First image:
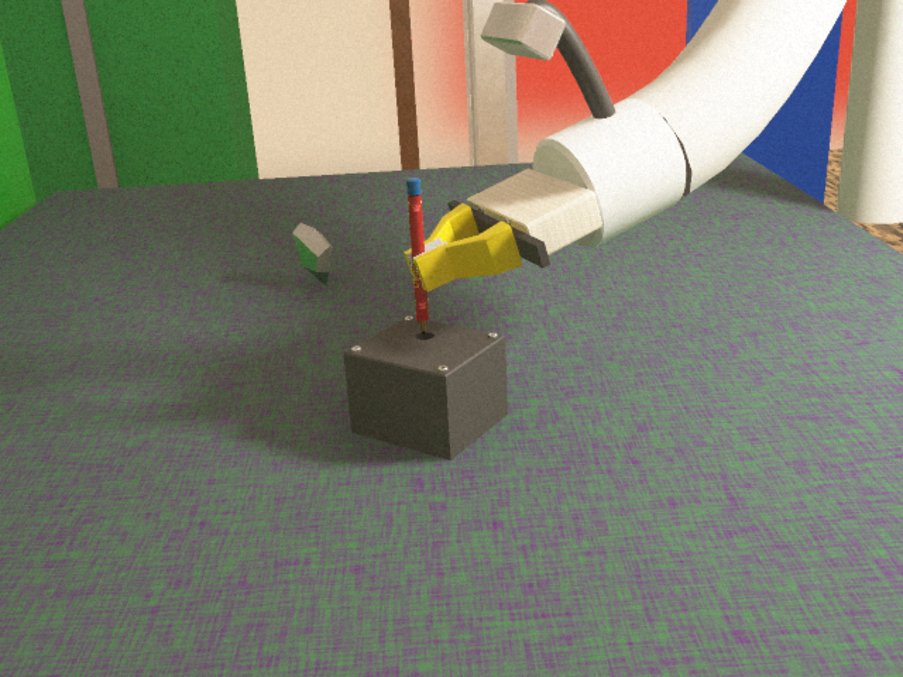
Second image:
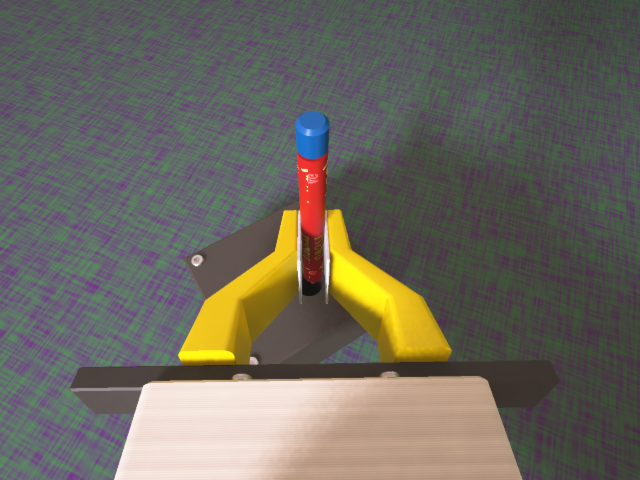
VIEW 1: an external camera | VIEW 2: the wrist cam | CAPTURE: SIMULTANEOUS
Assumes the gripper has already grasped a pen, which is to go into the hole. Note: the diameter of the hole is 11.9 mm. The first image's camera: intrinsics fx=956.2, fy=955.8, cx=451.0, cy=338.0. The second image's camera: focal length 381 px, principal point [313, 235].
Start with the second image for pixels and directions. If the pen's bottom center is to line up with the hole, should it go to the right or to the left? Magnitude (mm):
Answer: 1.7 mm left
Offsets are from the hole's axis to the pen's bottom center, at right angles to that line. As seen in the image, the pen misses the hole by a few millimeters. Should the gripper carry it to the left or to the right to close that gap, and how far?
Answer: To the left, 1.7 mm
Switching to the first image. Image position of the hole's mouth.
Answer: [424, 336]
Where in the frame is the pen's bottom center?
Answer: [423, 334]
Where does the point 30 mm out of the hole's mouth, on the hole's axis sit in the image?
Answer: [421, 289]
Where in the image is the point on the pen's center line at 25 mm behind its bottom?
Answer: [421, 296]
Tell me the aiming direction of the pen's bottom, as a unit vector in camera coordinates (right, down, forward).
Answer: [0.05, 0.92, 0.38]
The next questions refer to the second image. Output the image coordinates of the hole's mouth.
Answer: [309, 283]
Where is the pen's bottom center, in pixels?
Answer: [312, 283]
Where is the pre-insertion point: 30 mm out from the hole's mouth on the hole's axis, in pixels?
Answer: [308, 253]
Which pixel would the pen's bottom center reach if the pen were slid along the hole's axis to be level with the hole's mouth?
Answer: [312, 283]
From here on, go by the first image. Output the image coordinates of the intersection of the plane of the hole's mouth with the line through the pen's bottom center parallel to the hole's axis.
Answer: [423, 335]
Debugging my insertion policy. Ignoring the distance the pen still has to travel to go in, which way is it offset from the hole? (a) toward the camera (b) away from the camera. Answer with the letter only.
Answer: b
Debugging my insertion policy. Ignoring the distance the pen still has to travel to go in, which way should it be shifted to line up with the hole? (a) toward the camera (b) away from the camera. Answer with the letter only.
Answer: a
